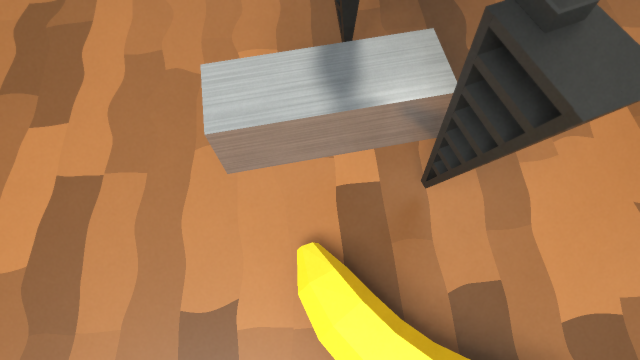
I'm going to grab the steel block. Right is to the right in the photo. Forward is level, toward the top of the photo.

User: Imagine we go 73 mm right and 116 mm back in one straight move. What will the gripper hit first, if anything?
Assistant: The steel block
